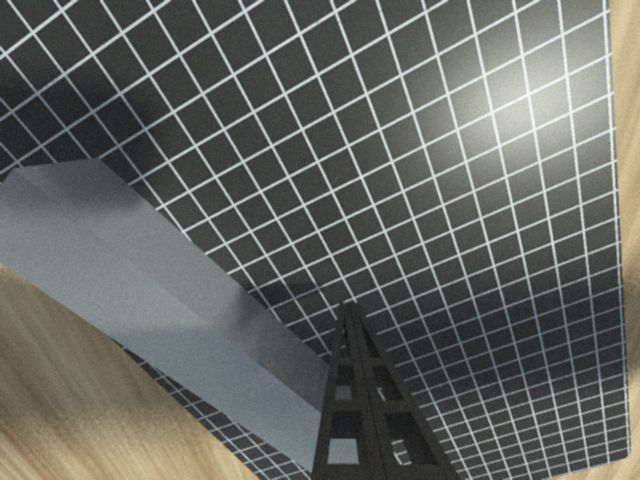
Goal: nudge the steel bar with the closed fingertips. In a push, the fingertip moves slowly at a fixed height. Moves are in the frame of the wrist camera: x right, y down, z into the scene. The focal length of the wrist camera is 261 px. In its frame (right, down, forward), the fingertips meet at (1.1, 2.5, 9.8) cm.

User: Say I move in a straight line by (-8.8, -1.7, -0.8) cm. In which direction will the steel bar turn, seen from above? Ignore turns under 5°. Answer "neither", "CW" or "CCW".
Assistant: CCW

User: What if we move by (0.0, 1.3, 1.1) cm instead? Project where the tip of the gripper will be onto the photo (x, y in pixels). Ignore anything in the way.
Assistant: (345, 330)

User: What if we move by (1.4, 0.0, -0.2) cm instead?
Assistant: (386, 308)
